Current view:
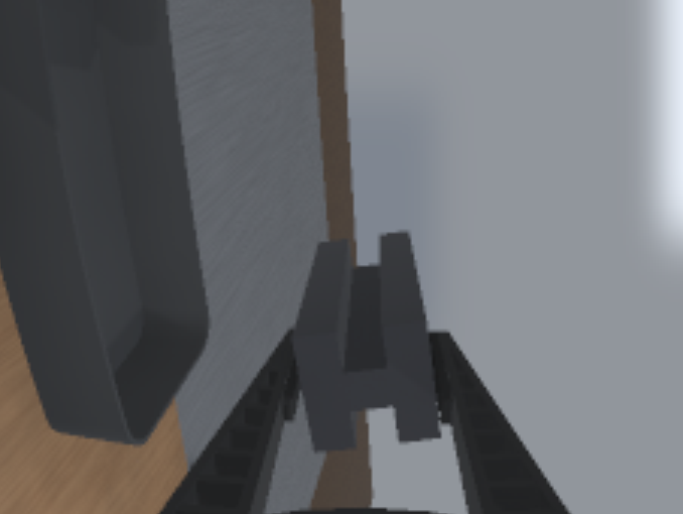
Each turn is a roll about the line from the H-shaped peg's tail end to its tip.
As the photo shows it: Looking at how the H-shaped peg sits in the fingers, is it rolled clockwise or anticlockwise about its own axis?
Anticlockwise
